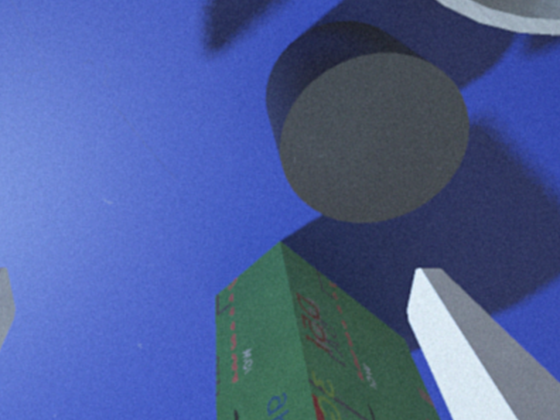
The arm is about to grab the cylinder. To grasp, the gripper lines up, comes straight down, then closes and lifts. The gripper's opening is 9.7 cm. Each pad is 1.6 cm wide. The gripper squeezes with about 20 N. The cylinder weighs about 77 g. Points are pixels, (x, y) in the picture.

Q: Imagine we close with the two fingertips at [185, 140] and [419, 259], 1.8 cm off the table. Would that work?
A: No
